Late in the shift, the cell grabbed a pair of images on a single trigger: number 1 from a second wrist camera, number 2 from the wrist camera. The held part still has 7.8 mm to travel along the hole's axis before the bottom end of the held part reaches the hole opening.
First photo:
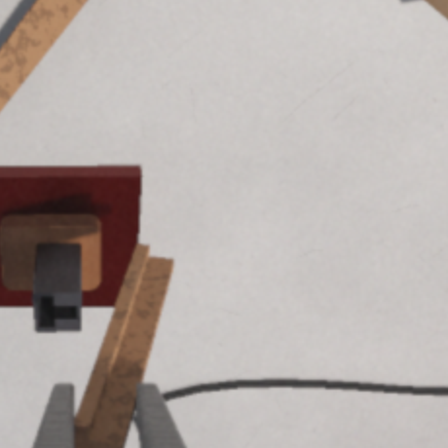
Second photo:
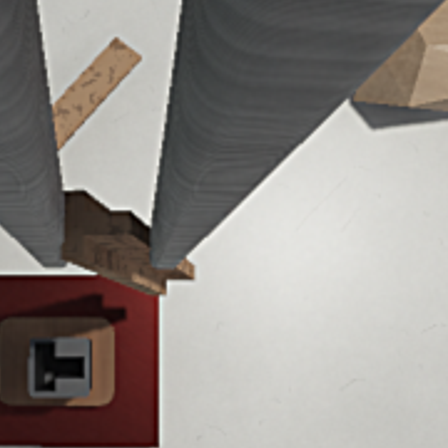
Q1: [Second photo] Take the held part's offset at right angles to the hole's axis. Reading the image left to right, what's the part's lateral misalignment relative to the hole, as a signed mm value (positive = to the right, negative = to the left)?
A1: +32.0 mm

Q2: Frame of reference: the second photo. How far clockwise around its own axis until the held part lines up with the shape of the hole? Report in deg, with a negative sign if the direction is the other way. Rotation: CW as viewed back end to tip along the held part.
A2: 0

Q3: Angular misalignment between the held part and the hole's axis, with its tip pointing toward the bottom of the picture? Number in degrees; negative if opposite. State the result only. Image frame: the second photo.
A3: 1

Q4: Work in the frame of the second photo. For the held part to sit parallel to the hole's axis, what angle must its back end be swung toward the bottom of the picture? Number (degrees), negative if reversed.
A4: 1

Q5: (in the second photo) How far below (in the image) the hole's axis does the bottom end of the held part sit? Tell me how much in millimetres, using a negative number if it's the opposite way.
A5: -26.0

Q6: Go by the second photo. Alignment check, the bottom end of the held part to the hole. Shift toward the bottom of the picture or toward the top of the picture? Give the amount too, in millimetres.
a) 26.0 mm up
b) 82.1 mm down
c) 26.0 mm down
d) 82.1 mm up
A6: c

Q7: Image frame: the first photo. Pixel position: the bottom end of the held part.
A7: (155, 261)

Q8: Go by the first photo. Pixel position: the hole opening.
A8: (57, 313)

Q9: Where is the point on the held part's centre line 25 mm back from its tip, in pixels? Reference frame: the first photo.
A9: (141, 306)

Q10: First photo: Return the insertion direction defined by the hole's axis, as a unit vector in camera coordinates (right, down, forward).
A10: [0.00, -0.64, 0.77]

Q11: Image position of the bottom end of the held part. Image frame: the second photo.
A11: (174, 273)

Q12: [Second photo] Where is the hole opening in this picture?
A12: (59, 367)

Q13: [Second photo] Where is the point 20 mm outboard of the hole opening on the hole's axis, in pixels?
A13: (54, 369)

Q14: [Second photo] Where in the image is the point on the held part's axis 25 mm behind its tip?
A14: (157, 263)

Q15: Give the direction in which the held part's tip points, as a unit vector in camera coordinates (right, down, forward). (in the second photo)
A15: [0.24, 0.09, 0.97]

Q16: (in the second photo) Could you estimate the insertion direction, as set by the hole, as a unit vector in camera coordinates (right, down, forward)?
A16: [0.00, 0.08, 1.00]

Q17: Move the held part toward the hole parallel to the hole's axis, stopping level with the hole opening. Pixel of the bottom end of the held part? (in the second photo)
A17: (171, 276)

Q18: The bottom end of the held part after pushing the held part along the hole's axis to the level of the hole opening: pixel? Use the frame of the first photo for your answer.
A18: (153, 248)

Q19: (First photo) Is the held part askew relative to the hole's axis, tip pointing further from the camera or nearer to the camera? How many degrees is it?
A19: 1° further
